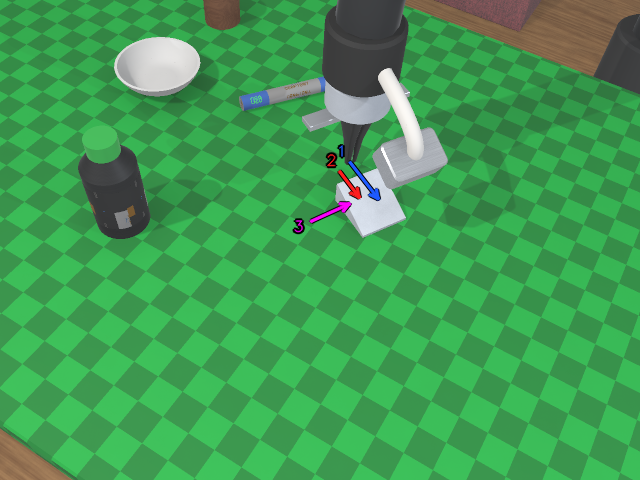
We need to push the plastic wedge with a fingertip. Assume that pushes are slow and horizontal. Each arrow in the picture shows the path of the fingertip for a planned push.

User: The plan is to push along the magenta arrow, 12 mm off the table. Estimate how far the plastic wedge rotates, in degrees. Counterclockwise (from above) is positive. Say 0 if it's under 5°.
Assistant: 0

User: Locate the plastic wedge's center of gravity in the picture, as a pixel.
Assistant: (367, 199)
